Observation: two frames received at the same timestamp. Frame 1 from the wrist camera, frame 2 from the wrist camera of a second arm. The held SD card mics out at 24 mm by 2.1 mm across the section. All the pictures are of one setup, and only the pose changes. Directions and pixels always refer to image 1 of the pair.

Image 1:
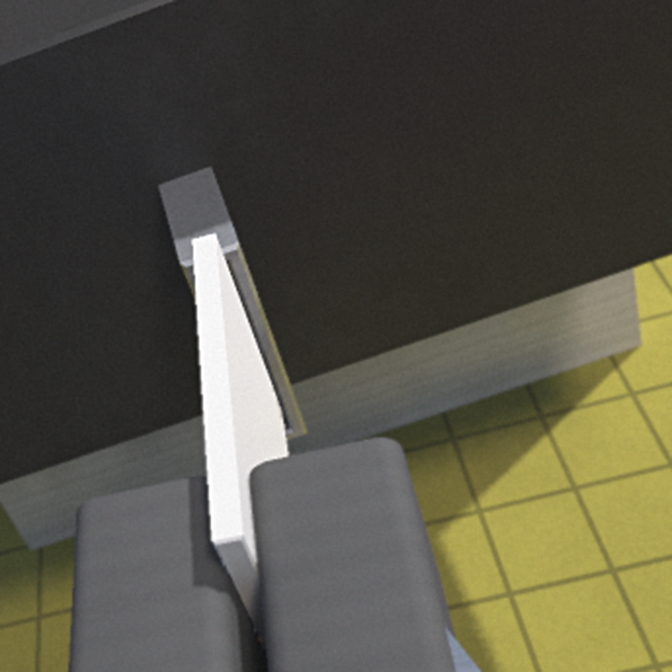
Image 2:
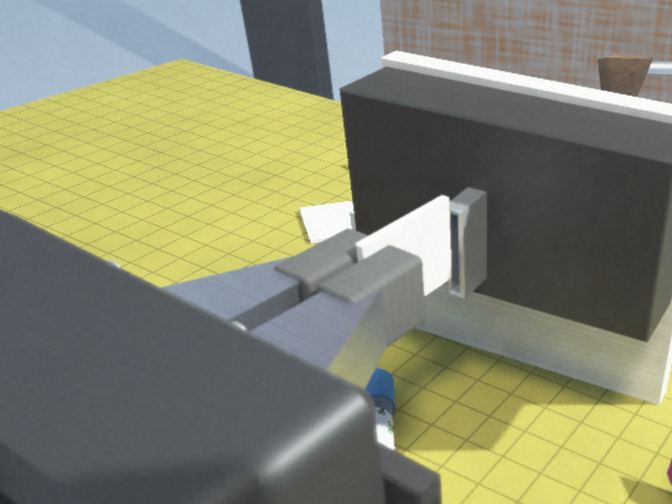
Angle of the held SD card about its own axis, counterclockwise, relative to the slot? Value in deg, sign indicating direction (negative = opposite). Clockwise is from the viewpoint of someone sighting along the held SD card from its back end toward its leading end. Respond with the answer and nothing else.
0
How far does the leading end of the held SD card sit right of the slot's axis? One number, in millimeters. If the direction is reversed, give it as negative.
0
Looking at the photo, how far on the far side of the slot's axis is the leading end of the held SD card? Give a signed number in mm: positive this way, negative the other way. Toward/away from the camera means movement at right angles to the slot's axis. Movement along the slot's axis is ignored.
-7
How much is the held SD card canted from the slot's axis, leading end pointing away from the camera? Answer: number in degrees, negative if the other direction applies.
0

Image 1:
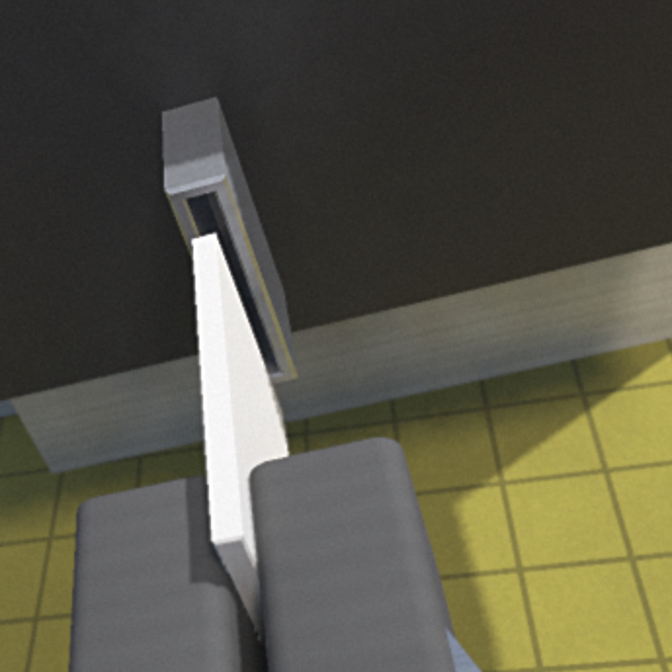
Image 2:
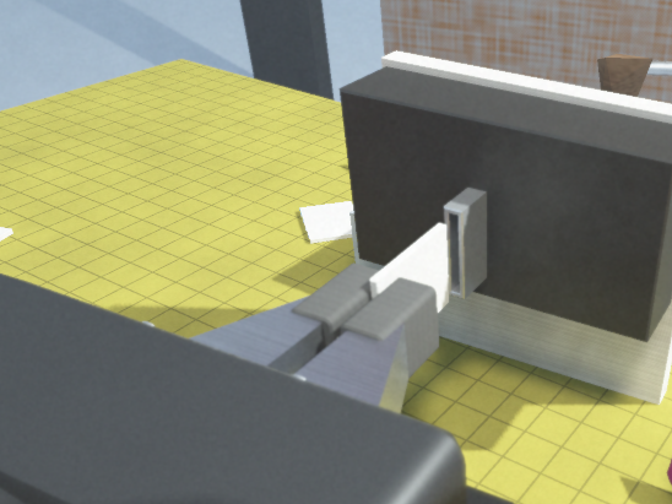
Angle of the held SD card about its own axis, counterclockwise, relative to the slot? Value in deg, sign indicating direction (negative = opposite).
0
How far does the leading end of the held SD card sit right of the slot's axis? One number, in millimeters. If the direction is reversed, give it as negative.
0
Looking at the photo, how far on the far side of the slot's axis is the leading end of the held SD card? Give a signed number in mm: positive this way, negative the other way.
0
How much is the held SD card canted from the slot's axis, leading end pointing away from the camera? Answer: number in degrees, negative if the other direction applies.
0

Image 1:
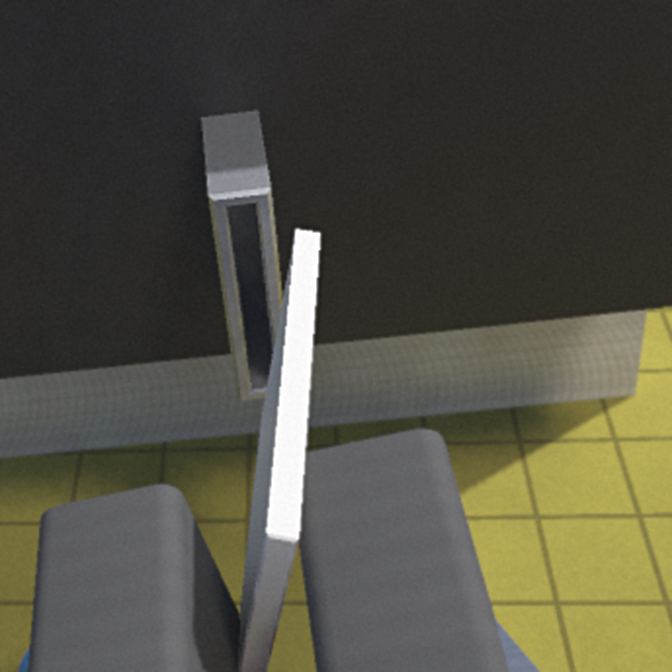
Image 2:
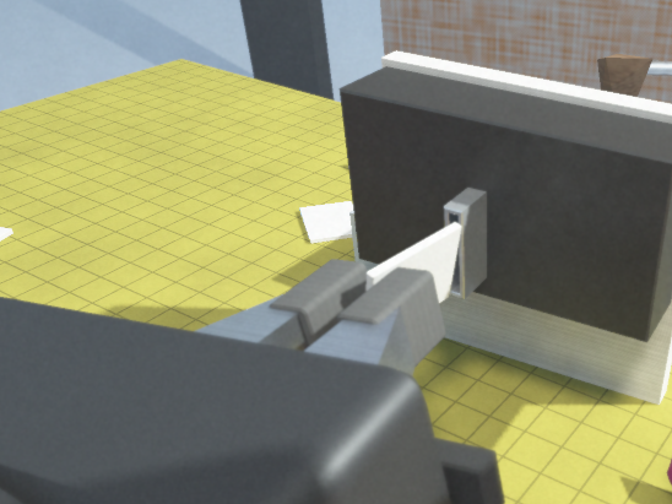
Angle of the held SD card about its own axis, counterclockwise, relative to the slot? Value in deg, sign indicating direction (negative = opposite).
-12
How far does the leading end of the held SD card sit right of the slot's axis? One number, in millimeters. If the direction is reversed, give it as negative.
3
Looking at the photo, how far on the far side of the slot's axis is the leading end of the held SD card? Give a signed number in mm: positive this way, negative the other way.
-2

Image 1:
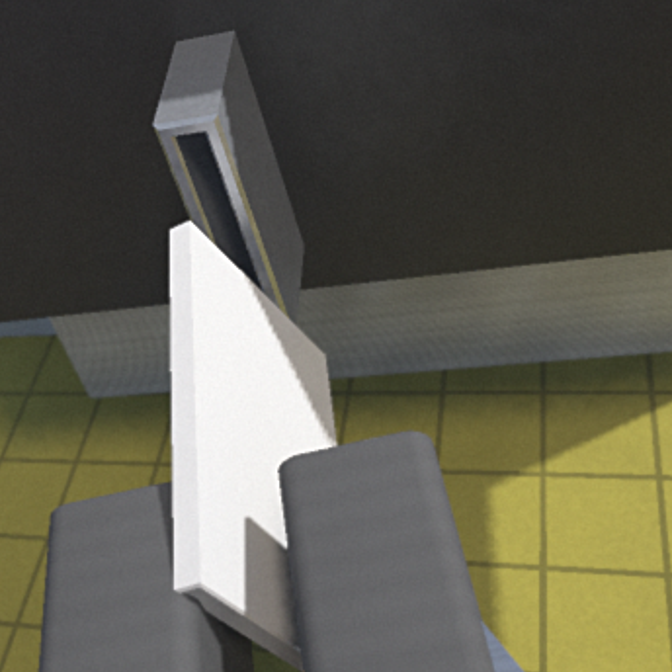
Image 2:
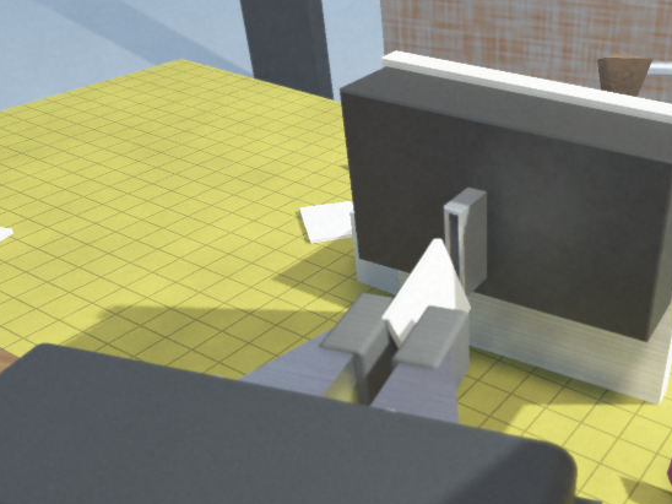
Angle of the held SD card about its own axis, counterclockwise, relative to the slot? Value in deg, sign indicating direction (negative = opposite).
16
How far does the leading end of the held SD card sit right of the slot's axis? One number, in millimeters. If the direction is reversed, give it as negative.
3
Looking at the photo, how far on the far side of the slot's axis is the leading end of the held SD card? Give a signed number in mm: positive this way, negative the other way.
3
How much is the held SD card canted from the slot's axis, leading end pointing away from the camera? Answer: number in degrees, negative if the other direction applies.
-7

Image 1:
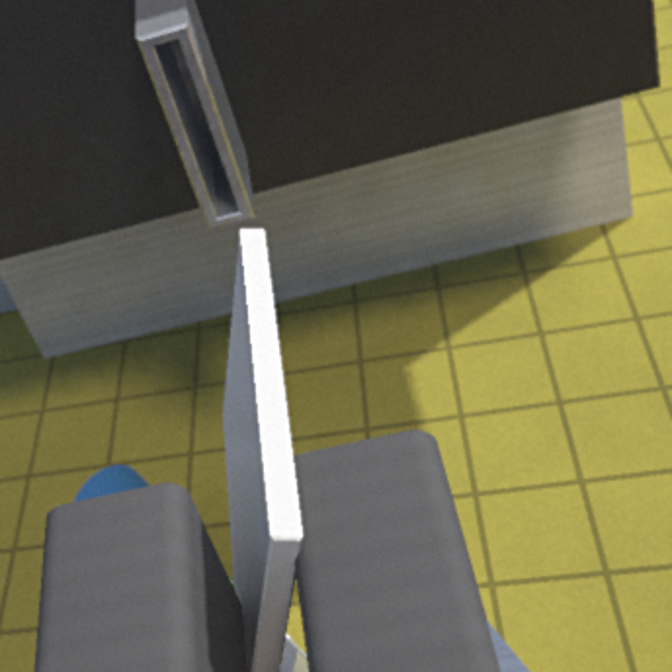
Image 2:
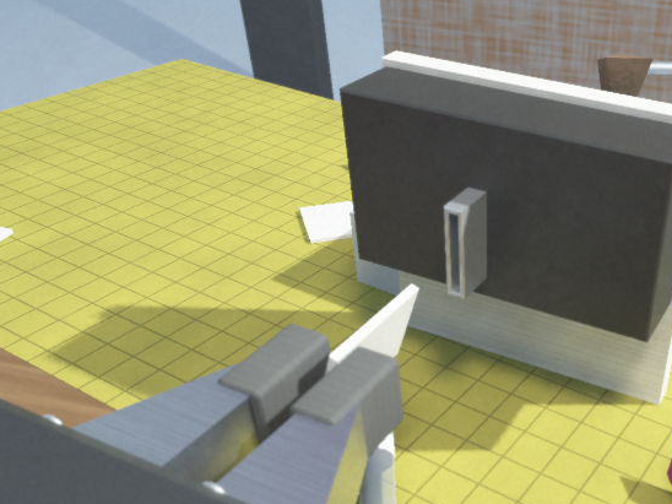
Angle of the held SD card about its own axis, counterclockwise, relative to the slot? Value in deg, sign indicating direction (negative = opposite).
-19
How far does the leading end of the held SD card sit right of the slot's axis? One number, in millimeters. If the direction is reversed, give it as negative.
2
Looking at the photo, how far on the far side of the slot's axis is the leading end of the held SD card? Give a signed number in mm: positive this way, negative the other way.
3
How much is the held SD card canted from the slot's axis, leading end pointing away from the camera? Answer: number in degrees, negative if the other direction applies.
-1

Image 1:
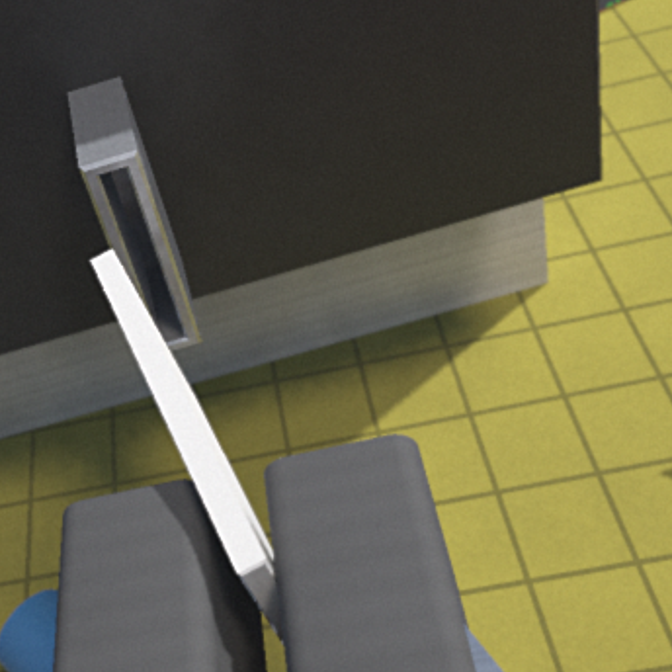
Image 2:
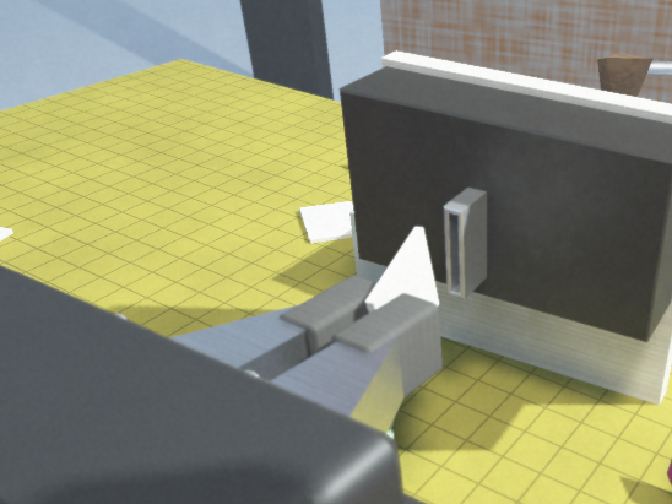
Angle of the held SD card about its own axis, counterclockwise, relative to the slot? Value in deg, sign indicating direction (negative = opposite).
6
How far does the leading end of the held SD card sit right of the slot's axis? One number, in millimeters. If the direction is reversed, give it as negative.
-1
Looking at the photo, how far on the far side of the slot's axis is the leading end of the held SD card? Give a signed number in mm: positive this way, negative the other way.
-2
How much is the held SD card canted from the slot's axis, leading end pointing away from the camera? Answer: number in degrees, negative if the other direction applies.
-4
